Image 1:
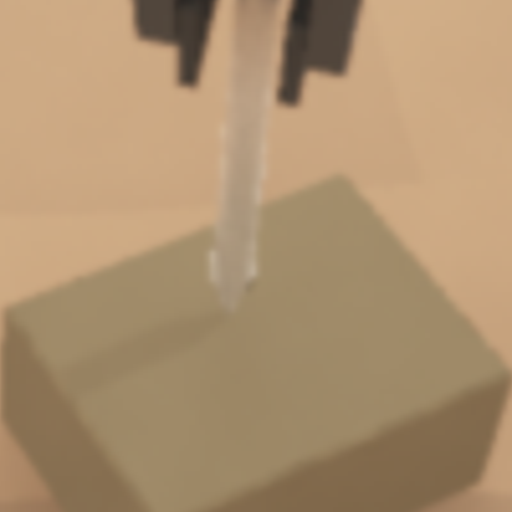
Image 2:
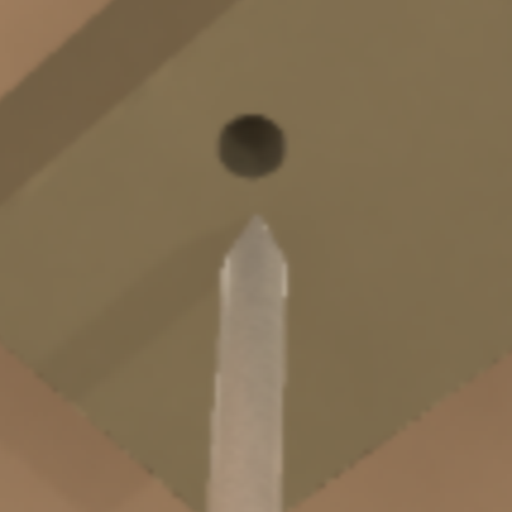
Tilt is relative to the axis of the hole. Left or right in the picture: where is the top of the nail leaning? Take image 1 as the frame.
Left

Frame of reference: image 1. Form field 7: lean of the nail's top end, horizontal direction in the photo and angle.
Left, 2°

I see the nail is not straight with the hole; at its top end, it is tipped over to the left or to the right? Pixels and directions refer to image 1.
It is tipped to the left.

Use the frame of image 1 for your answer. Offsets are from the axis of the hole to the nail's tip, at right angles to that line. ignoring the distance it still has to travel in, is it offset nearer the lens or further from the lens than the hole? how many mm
nearer the lens, 5.7 mm

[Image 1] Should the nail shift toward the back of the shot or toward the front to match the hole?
Toward the back

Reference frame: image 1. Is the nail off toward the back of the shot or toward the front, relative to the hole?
Toward the front

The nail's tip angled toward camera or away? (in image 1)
away
